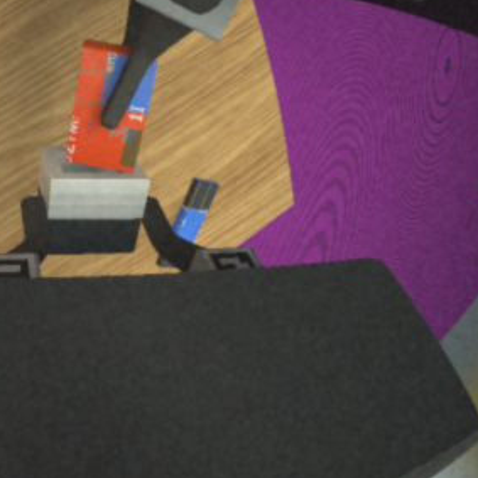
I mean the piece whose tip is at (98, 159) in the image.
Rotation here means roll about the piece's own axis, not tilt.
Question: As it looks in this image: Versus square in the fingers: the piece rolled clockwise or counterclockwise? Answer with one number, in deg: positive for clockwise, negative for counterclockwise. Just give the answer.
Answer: 0
